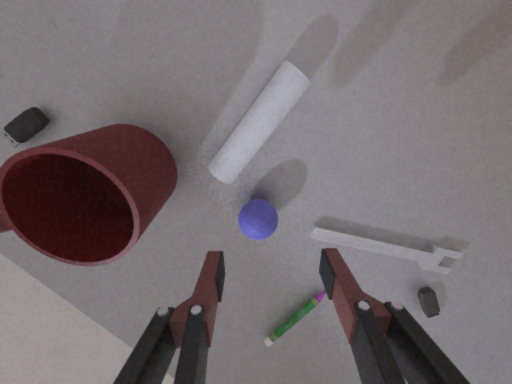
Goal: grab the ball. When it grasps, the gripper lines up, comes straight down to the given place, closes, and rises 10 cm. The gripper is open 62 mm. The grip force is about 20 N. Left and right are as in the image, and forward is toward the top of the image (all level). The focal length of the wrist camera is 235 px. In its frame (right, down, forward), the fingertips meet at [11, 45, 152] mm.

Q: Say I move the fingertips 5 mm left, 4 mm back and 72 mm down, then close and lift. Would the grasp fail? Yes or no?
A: No

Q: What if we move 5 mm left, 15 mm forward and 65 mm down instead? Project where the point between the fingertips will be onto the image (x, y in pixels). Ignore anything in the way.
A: [261, 197]

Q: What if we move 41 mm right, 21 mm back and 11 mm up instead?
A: [335, 298]
